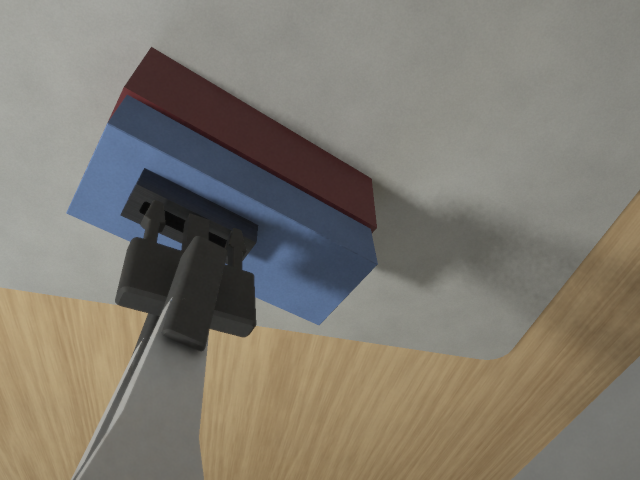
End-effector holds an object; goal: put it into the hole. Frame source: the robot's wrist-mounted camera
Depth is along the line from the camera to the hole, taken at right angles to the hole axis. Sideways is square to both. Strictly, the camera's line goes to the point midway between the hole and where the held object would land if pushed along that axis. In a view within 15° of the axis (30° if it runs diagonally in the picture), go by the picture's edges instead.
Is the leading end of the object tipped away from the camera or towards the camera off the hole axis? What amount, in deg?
1 deg towards
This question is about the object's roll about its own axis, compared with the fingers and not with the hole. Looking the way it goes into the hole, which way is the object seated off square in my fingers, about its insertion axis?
Counterclockwise
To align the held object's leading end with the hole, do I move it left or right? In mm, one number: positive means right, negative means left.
-1.4
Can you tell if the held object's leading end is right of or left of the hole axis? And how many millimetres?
1.4 mm right
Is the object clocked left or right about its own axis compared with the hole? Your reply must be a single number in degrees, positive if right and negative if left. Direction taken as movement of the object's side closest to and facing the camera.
-4
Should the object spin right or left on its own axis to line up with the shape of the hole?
right
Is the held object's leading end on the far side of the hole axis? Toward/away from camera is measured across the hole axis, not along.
no
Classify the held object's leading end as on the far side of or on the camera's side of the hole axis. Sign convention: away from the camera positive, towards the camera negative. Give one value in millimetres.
-5.6
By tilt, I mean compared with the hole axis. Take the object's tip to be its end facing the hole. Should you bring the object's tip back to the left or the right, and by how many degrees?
The right, 6°
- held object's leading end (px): [196, 220]
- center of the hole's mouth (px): [190, 229]
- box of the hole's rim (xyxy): [138, 200, 238, 255]
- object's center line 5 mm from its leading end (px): [196, 230]
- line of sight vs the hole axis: 38 deg
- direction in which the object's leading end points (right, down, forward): [-0.12, -0.65, 0.75]
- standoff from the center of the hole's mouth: 1.8 mm
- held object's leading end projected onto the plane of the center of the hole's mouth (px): [197, 217]
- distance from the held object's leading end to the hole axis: 5.8 mm
